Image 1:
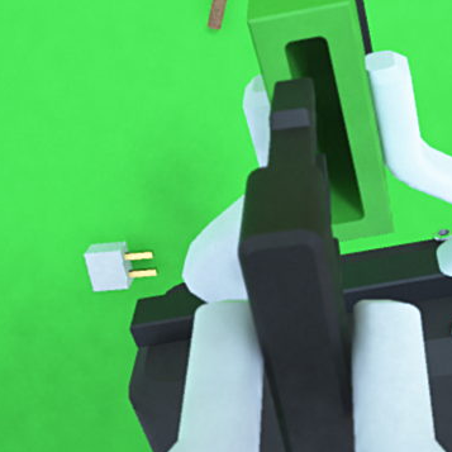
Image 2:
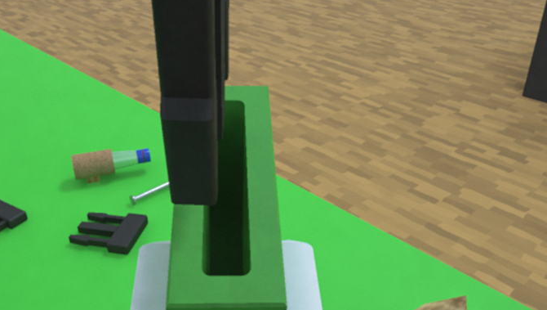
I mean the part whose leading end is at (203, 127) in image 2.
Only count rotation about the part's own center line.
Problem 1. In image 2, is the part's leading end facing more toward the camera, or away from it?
away
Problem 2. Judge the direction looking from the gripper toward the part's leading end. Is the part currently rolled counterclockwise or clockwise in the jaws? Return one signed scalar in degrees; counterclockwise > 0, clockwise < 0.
9
